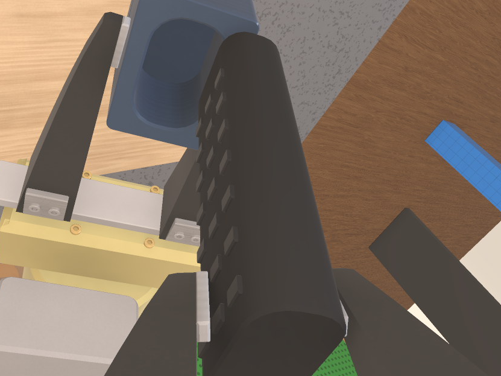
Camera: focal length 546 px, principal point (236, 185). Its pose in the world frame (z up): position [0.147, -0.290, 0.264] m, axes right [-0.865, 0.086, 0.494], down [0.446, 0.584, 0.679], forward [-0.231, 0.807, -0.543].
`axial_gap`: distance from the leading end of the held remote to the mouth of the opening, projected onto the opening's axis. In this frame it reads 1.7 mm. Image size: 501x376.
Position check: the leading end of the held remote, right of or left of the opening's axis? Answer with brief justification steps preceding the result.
Tip at (237, 82), opening at (178, 79)
Gap along the axis ≈ 1.7 mm
Pushed straight in, it lands at (237, 79)
Its miss has a component of 58.1 px right
Scale that way ≈ 3.2 px/mm
Offset = 58.1 / 3.2 = 18.2 mm
Answer: right

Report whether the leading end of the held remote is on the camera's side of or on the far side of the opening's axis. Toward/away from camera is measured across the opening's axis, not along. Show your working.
Tip at (237, 82), opening at (178, 79)
Gap along the axis ≈ 1.7 mm
Pushed straight in, it lands at (237, 79)
Its miss has a component of 4.4 px away from the camera
Scale that way ≈ 2.79 px/mm
Offset = 4.4 / 2.79 = 1.6 mm
Answer: far side

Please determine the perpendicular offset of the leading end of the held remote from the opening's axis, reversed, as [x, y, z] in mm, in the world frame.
[16.2, -2.8, -7.8]

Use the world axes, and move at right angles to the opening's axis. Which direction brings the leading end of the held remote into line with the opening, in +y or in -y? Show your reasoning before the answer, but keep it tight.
Move right ≈ -18.2 mm, along [-0.91, 0.07, 0.42]
Move away from the camera ≈ -1.6 mm, along [0.14, 0.98, 0.15]
y: -18.2 × 0.07 + -1.6 × 0.98 = -2.8 mm
Answer: -y

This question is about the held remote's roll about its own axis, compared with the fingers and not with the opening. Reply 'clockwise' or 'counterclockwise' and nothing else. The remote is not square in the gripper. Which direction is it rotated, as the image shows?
clockwise

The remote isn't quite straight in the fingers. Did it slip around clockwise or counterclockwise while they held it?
It slipped around clockwise, 19 degrees.

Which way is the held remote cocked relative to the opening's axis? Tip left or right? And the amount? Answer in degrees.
right, 1°

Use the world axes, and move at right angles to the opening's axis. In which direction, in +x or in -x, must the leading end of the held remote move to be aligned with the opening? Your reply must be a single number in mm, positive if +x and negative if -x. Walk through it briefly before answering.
Move right ≈ -18.2 mm, along [-0.91, 0.07, 0.42]
Move away from the camera ≈ -1.6 mm, along [0.14, 0.98, 0.15]
x: -18.2 × -0.91 + -1.6 × 0.14 = 16.3 mm
Answer: 16.3

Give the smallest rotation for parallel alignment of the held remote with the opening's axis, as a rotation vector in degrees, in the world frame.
[-1, -1, 0]

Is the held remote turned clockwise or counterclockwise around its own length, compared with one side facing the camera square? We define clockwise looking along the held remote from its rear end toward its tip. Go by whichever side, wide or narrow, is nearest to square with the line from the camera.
clockwise
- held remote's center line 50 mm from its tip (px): (250, 189)
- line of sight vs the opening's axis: 31°
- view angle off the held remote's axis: 31°
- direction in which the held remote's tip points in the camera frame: [-0.06, -0.67, 0.74]
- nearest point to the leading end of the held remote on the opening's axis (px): (178, 82)
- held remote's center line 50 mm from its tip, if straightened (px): (254, 190)
